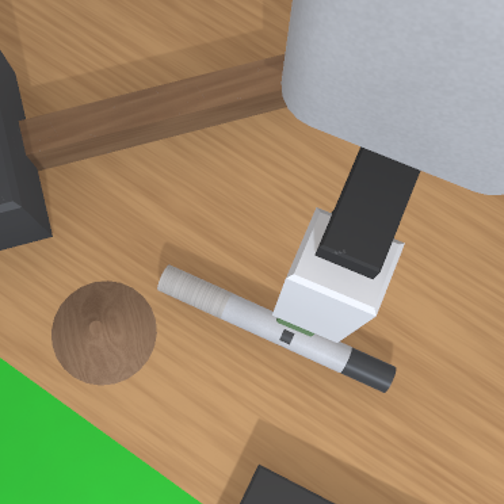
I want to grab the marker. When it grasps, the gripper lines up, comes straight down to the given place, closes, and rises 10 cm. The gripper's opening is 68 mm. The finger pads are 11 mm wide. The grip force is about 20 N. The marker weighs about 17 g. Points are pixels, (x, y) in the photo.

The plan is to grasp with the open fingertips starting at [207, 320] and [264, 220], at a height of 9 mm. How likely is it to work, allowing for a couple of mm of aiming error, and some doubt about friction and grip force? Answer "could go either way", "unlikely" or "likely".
could go either way
